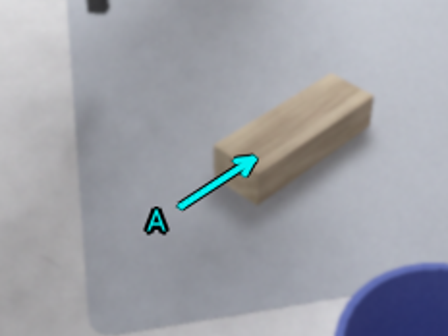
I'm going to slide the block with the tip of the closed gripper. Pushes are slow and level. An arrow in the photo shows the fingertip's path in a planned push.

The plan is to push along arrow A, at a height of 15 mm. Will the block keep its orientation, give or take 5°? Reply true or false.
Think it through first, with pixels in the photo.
The push goes from (180, 206) to (253, 158).
In the photo, it goes mostly right.
The center of mass is at (296, 135). Projected to the push's height, it's at (296, 130).
The push's line passes through the center of mass.
Pushing right, through the center of mass, slides it with almost no turn.
Answer: true
